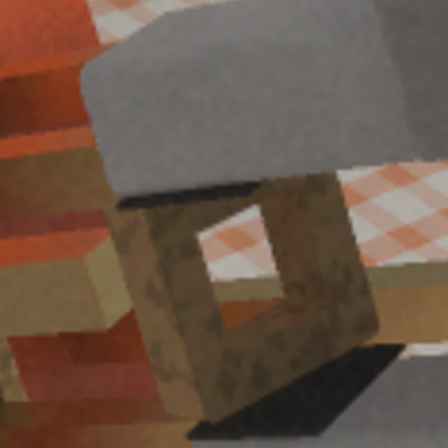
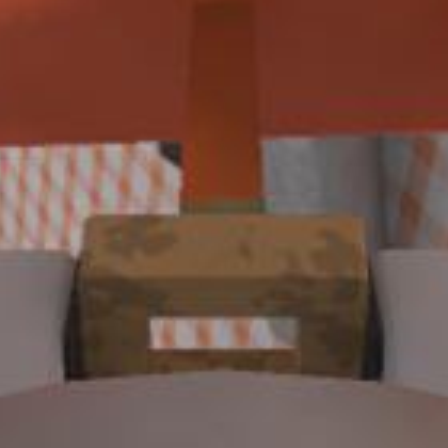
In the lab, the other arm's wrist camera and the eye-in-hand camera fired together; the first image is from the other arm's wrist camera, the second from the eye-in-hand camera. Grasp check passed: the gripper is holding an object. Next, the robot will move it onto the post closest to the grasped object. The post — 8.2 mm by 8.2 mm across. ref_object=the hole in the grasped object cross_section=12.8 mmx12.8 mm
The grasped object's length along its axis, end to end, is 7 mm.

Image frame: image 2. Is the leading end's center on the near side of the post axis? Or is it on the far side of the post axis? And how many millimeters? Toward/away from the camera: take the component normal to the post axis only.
0 mm

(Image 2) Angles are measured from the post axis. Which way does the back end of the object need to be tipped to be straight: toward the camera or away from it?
The back end needs to be tipped toward the camera.

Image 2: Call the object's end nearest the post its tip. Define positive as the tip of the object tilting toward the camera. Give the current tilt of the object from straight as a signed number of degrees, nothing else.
22

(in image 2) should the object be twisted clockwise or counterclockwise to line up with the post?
counterclockwise

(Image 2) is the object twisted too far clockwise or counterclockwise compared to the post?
clockwise

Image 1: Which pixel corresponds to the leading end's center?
(220, 265)

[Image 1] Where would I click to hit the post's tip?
(115, 277)

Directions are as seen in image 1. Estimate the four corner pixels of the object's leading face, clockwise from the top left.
(98, 201), (275, 116), (336, 326), (165, 417)

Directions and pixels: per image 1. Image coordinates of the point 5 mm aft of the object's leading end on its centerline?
(253, 269)

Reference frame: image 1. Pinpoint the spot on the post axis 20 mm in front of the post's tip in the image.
(289, 260)

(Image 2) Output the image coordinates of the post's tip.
(223, 239)

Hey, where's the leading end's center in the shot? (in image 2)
(223, 302)

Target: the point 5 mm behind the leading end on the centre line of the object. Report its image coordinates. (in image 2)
(223, 350)

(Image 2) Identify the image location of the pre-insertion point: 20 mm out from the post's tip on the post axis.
(223, 353)

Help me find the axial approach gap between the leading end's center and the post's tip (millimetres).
12

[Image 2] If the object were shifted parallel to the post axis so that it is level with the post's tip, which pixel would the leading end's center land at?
(223, 236)

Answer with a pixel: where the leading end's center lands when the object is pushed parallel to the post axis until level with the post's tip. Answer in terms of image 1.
(116, 275)

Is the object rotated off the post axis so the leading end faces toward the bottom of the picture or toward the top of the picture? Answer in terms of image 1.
up

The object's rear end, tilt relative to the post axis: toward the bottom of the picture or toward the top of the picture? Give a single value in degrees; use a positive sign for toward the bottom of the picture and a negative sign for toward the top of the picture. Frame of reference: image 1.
7
